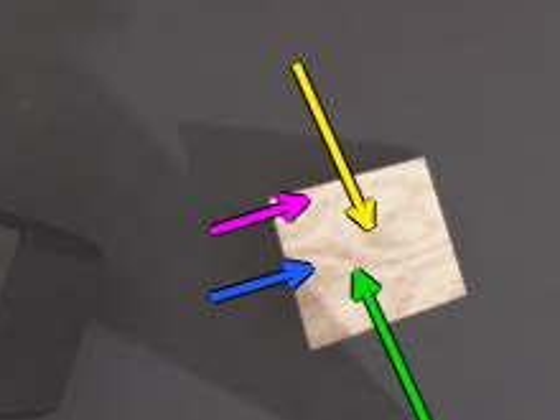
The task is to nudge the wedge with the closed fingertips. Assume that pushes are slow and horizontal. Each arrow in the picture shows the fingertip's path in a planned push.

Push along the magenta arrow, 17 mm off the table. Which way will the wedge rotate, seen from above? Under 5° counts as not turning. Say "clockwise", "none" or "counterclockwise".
clockwise
